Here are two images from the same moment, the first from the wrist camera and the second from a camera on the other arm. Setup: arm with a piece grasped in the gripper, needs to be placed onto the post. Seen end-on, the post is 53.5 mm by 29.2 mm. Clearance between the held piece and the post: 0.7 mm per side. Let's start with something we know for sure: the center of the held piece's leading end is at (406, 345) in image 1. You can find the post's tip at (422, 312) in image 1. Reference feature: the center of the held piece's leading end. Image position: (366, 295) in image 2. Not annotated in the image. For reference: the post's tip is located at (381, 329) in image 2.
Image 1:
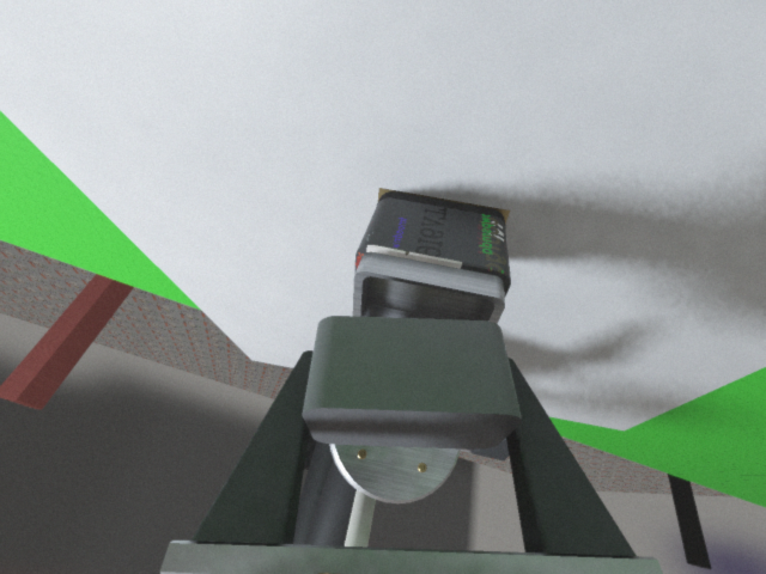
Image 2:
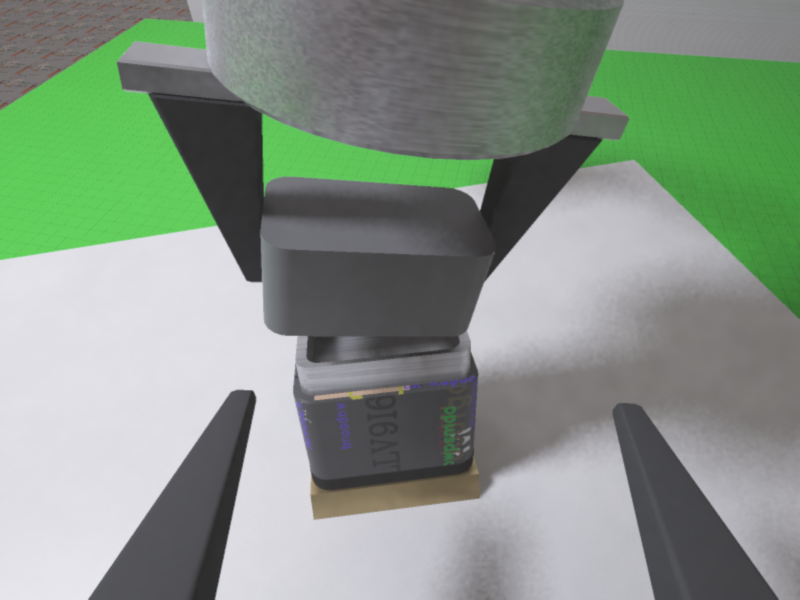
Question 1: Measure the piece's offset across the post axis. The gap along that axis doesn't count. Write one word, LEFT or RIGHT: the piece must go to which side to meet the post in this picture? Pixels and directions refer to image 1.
RIGHT
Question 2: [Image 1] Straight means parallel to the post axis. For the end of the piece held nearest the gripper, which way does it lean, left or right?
right
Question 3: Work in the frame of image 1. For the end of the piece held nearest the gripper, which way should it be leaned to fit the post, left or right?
left
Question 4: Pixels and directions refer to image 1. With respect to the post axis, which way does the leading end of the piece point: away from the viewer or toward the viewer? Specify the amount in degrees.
toward, 8°
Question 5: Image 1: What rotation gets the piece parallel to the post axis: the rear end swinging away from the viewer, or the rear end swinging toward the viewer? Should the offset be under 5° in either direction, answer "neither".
toward
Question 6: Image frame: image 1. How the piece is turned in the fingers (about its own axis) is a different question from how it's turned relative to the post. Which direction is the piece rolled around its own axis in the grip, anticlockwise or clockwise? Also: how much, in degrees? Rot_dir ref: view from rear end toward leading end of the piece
0°
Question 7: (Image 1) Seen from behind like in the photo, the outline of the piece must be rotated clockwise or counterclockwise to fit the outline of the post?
clockwise
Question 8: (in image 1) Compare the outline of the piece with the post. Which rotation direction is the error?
Counterclockwise
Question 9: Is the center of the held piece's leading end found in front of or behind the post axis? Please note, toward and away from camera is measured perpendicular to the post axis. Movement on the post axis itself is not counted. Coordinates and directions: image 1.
behind
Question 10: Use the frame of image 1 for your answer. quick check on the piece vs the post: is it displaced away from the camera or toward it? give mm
away from the camera, 2 mm
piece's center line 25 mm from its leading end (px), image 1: (408, 419)
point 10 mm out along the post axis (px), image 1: (419, 333)
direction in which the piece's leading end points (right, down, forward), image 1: [0.03, -0.78, 0.63]
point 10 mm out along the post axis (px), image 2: (379, 304)
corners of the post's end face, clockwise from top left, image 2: (299, 311), (454, 296), (474, 350), (294, 369)
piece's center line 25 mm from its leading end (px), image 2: (377, 225)
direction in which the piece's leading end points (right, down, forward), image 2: [-0.16, 0.75, 0.65]
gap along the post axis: 15 mm
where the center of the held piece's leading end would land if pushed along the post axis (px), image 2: (370, 334)
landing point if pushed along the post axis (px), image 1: (412, 314)
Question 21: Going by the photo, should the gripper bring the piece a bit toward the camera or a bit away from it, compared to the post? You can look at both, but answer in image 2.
A bit away from the camera, 2 mm.
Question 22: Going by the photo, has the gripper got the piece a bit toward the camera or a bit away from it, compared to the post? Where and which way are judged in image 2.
A bit toward the camera, 2 mm.
